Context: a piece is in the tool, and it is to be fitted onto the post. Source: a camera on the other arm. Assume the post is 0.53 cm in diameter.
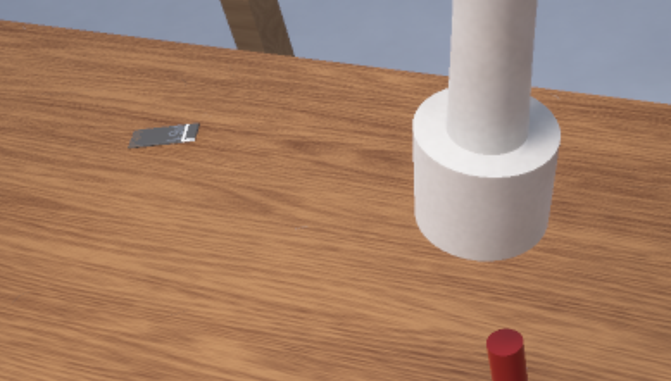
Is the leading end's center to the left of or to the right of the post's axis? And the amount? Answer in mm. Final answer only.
0.6 mm left
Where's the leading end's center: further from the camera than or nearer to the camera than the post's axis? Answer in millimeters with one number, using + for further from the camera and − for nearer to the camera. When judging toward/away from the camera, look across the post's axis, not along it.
1.8
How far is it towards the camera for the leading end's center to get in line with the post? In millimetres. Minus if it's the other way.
1.8
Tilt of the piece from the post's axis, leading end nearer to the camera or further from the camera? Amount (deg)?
6° further
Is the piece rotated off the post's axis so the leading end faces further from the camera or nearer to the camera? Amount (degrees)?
6° further
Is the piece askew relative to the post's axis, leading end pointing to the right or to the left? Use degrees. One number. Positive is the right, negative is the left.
-9
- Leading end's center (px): (482, 214)
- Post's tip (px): (504, 342)
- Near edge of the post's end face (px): (506, 355)
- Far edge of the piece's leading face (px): (476, 171)
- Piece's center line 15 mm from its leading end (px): (488, 111)
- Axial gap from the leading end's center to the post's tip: 21.2 mm
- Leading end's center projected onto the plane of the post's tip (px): (499, 333)
